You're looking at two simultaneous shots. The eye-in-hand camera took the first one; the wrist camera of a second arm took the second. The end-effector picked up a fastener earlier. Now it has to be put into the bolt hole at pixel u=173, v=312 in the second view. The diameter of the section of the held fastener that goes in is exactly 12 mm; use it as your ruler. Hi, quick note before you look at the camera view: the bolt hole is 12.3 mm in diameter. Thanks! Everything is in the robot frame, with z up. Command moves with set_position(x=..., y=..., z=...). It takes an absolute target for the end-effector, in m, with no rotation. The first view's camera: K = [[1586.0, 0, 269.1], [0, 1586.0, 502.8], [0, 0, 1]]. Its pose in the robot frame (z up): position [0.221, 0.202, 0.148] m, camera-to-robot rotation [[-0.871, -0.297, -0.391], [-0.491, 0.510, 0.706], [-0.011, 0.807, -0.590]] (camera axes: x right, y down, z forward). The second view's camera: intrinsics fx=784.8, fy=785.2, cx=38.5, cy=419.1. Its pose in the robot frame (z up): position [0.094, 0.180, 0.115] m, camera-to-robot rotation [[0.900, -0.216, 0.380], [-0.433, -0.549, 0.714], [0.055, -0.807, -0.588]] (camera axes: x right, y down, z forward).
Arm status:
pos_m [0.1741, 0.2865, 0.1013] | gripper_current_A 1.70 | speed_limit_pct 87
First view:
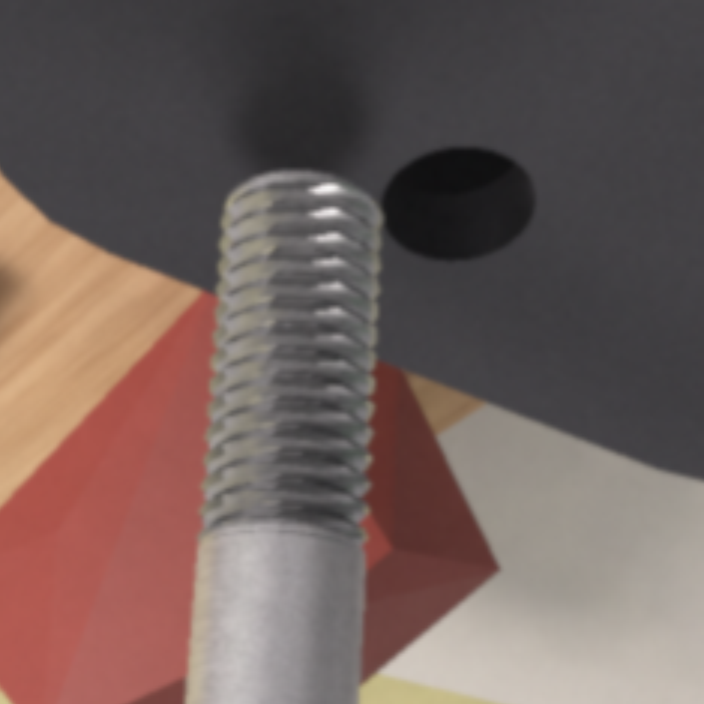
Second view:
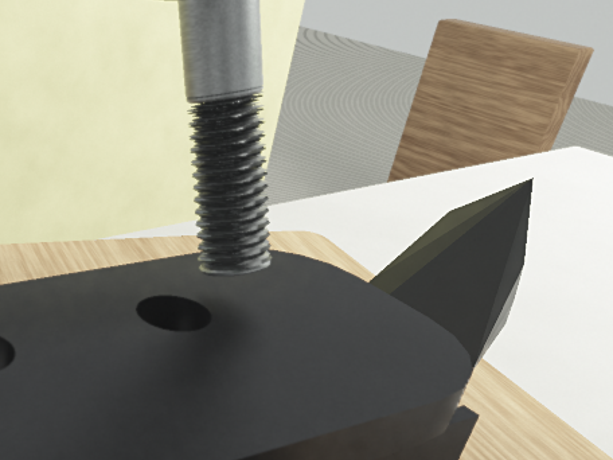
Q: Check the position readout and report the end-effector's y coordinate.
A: 0.2865
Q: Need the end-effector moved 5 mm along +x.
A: set_position(x=0.1791, y=0.2865, z=0.1013)
